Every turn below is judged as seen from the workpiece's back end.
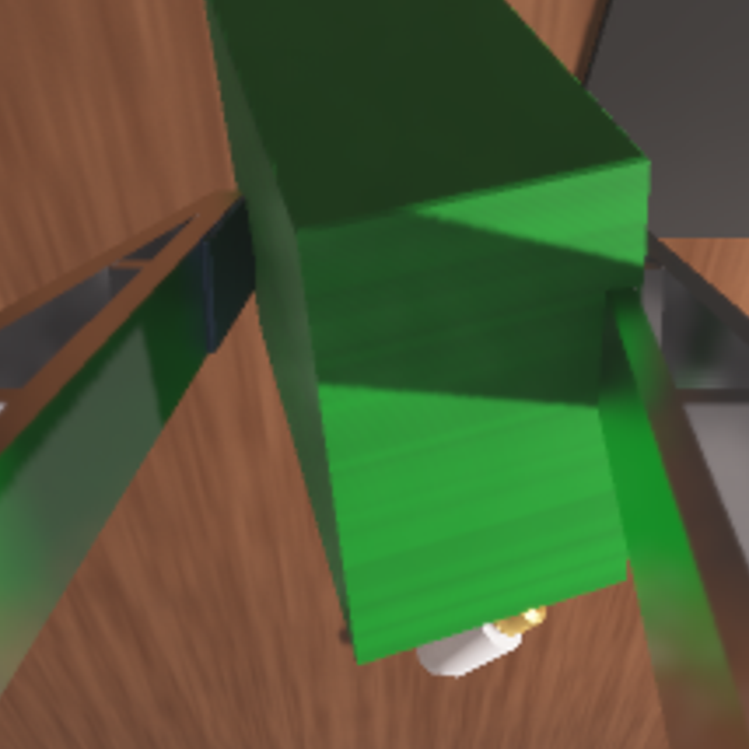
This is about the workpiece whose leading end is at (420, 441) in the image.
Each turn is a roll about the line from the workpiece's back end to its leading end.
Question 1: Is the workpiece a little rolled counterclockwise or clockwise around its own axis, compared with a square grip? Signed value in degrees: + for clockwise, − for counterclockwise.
-19.1
